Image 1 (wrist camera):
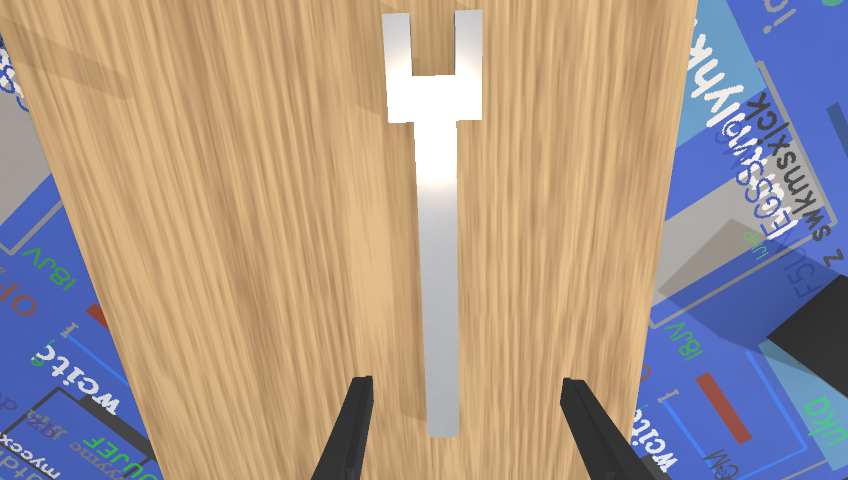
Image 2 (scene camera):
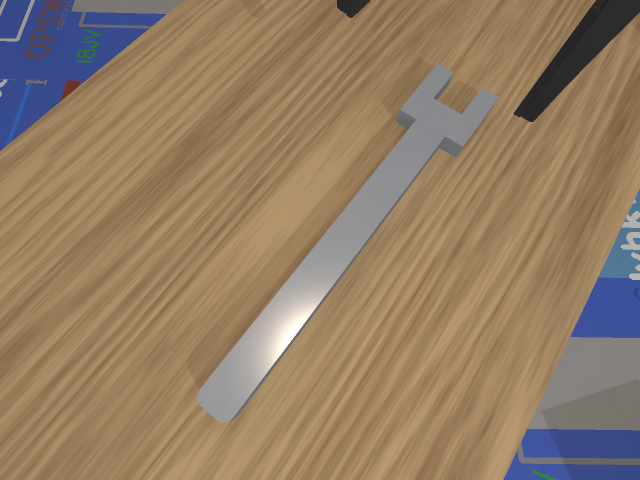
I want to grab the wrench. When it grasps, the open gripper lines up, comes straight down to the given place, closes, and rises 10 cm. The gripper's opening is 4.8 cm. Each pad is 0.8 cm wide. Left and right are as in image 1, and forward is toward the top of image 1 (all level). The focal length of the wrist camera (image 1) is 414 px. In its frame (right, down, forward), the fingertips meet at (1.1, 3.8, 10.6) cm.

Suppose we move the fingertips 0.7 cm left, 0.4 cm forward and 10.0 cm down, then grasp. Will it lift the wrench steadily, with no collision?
Yes

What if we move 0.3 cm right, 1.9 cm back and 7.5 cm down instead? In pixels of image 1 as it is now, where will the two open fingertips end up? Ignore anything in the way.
(402, 307) and (511, 308)

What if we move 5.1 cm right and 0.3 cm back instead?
(573, 398) and (761, 400)

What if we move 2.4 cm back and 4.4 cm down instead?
(391, 360) and (518, 361)

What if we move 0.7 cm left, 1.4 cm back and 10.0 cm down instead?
(385, 273) and (482, 274)

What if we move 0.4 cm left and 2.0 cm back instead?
(361, 447) and (536, 450)

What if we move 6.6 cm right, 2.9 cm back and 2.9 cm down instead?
(578, 401) and (718, 402)
